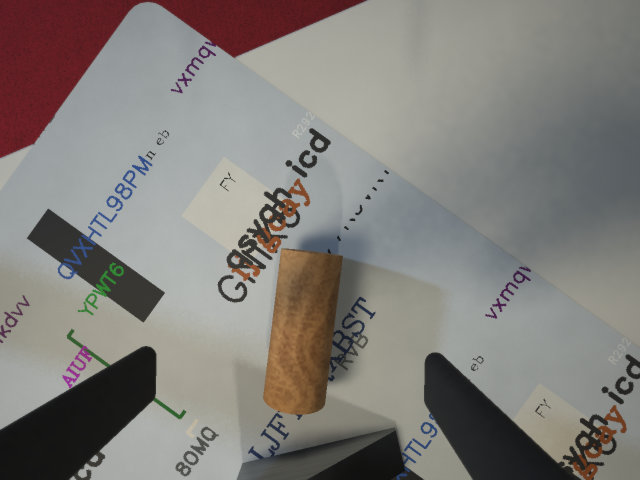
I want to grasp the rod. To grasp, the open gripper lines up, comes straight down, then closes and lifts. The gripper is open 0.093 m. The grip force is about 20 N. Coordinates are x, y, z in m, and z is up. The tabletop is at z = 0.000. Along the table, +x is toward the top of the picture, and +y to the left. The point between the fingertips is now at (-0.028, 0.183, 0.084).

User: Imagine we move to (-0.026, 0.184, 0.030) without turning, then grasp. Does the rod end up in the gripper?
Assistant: No.
